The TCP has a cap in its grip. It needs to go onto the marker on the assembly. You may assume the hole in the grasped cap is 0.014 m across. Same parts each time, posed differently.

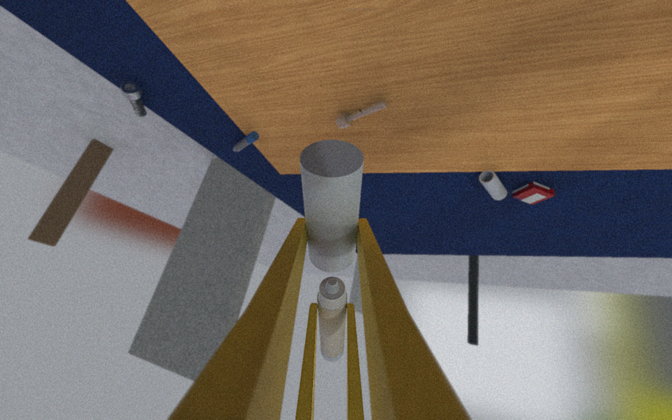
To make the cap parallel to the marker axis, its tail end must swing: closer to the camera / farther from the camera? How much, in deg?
0°
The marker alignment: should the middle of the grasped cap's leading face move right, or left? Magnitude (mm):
0 mm
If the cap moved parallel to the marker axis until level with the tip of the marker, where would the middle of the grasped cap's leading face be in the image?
x=332, y=281
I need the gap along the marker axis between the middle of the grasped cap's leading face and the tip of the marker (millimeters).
20

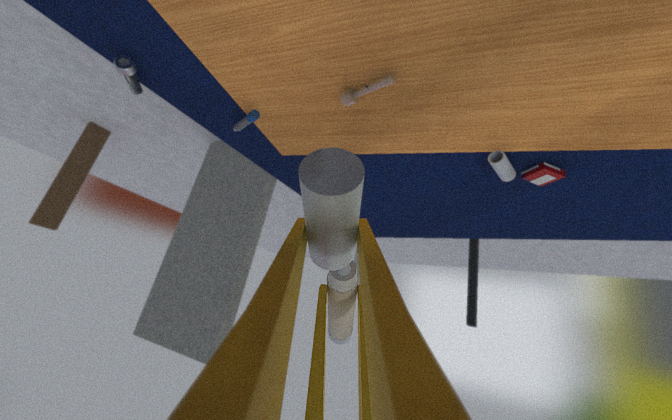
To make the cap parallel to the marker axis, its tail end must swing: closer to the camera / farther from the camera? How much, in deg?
6° farther
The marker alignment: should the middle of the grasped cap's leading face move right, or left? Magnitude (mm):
5 mm right
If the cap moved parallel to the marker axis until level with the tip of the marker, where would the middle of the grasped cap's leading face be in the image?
x=332, y=260
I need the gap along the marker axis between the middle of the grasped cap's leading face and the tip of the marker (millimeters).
8

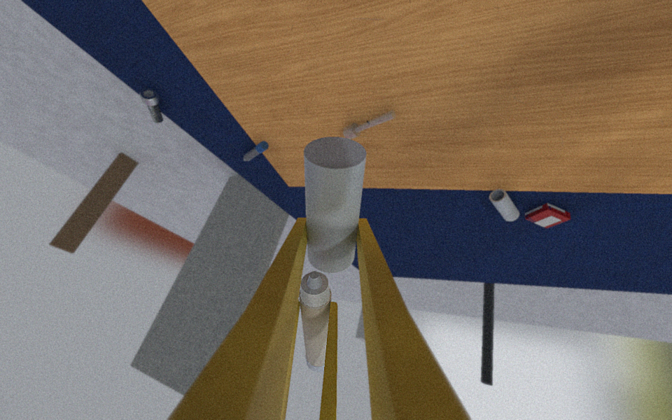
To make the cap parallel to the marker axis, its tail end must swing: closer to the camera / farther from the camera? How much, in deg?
0°
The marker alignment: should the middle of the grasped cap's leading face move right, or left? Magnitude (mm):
7 mm left
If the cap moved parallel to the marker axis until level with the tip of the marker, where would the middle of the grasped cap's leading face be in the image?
x=330, y=273
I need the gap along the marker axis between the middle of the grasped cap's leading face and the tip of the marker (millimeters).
12

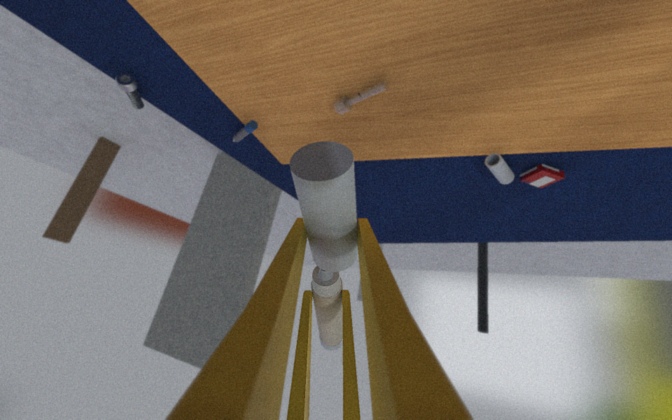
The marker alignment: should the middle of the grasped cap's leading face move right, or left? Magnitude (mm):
4 mm left
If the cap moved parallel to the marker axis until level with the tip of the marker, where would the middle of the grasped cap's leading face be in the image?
x=336, y=267
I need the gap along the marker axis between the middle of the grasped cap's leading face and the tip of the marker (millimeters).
11

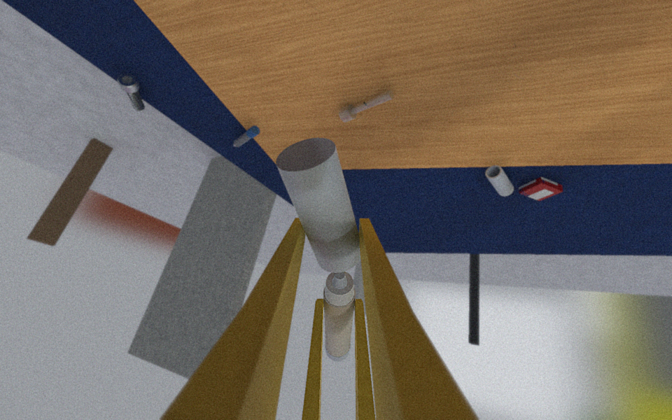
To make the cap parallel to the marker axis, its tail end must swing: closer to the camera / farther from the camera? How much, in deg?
5° closer
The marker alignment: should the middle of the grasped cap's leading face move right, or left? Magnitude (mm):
0 mm
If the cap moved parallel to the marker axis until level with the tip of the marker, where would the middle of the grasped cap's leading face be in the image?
x=339, y=270
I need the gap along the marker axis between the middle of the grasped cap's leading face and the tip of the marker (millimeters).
11
